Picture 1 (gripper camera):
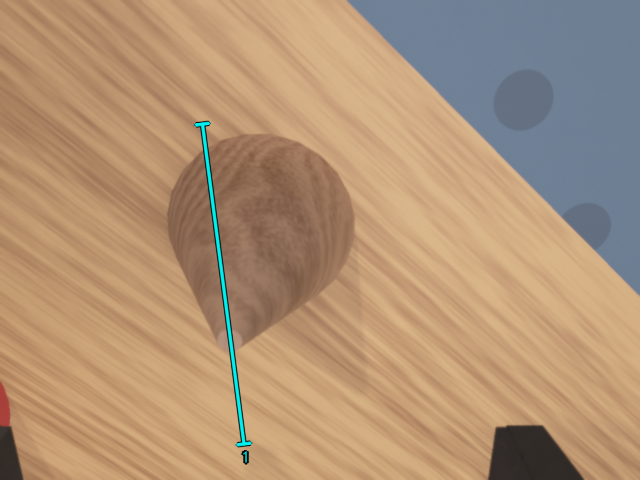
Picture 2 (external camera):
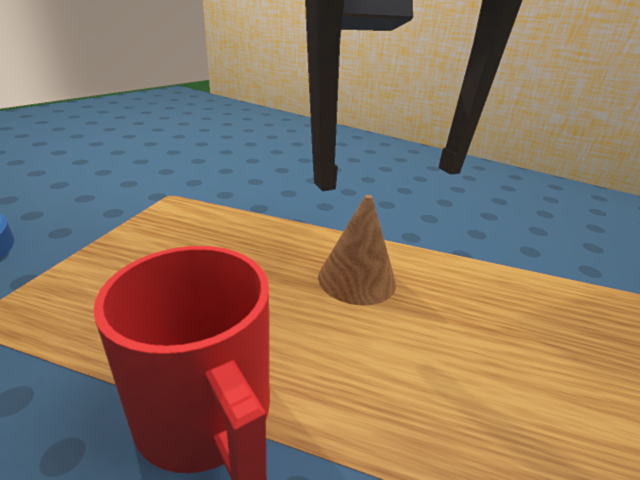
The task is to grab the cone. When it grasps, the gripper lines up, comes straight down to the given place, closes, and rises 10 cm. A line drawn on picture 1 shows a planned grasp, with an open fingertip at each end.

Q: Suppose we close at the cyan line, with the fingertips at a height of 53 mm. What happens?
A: It's held firmly, and lifts cleanly.
